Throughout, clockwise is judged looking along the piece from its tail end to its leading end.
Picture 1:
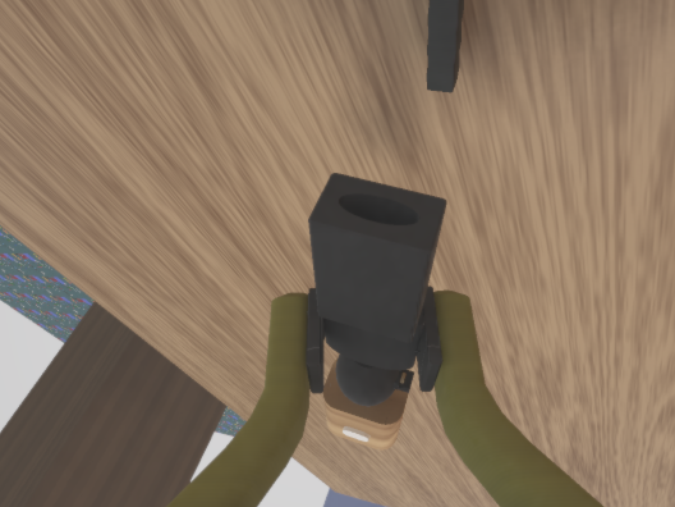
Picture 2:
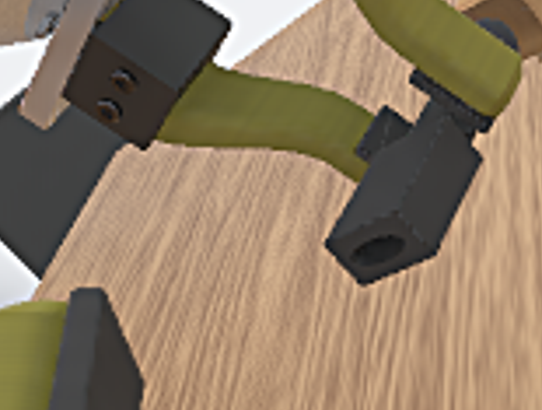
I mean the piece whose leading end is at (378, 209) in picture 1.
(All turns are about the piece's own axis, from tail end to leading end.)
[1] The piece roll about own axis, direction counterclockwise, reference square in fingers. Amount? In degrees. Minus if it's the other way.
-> +19.7
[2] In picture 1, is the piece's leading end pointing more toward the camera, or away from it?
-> toward
